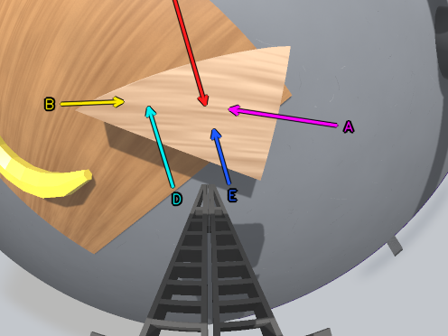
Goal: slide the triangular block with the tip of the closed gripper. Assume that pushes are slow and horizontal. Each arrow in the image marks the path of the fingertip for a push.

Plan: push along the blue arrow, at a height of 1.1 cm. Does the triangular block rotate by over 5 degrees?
Yes
